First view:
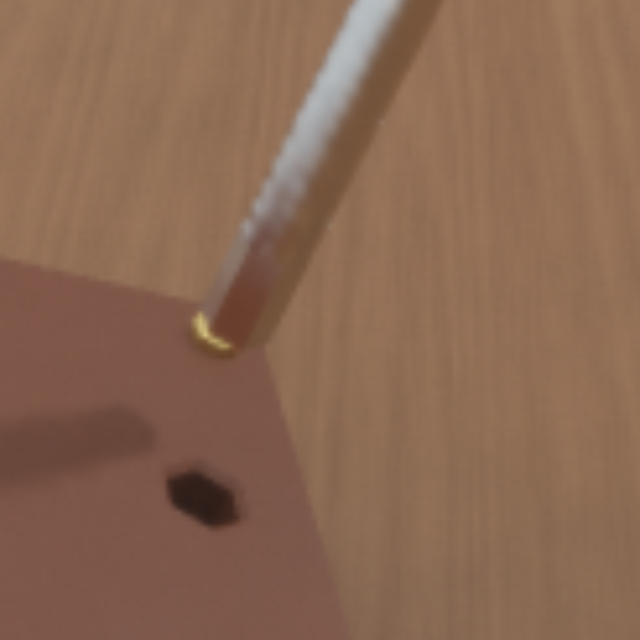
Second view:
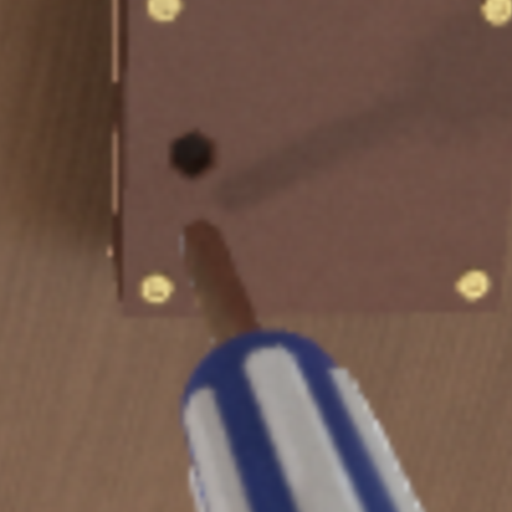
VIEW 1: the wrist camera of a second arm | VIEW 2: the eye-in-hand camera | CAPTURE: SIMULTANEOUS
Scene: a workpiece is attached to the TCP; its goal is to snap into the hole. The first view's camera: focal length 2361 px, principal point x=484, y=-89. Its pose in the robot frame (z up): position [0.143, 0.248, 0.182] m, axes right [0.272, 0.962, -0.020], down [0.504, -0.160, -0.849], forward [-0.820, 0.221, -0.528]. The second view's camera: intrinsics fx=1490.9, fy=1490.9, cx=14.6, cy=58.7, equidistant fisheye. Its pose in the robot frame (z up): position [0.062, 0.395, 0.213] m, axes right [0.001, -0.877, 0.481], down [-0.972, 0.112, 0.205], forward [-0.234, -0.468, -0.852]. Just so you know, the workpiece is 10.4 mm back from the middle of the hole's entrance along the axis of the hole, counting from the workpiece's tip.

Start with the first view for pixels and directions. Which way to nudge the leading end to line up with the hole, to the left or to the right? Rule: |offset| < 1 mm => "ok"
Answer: Right

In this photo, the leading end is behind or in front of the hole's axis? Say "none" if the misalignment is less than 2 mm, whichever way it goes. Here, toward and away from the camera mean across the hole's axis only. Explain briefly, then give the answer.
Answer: The first view: leading end at x=232, y=329, hole at x=206, y=493
The second view: leading end at x=198, y=238, hole at x=192, y=155
Let g be the gap along the axis, d the offset away from the first view's camera, and s the offset to the right in the first view
s ≈ -5.1 mm
In the first view it looks 13.4 mm out along the axis: 0.81 g + 0.58 d + 0.01 s = 13.4
In the second view it looks -3.1 mm across the axis (right is positive): -0.75 d - 0.66 s = -3.1
Solving: g = 10.4 mm, d = 8.6 mm
=> Behind

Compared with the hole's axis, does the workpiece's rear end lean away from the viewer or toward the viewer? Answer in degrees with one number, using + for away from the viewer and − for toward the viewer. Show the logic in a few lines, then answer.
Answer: Leading end at x=232, y=329
30 mm back along its center line: x=369, y=59
If it were straight, that would be at x=381, y=63
The difference has a component of 1.9 px toward the viewer
At about 4.97 px/mm, that's 1.9 / 4.97 = 0.4 mm
Its rear end leans asin(0.4 / 30) = 1° that way, so its leading end points away from the viewer
=> -1
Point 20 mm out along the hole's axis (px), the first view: x=304, y=321
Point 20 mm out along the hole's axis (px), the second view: x=206, y=196
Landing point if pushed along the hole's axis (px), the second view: x=192, y=215
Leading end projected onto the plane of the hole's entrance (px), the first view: x=184, y=415
